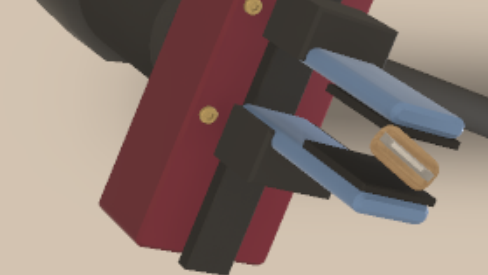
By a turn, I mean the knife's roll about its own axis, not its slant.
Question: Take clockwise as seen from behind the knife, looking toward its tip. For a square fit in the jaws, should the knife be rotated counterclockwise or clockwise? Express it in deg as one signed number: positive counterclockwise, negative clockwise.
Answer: -20

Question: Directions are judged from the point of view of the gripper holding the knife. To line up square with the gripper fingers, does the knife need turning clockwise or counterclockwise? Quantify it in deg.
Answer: clockwise, 20°

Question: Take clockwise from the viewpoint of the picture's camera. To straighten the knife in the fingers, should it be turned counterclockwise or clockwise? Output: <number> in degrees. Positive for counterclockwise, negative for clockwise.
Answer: +20
